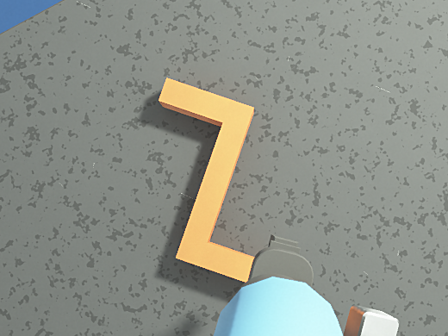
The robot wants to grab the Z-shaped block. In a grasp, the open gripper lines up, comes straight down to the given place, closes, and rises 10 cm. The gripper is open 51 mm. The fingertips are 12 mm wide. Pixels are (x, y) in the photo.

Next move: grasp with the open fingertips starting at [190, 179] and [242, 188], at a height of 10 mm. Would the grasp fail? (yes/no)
no
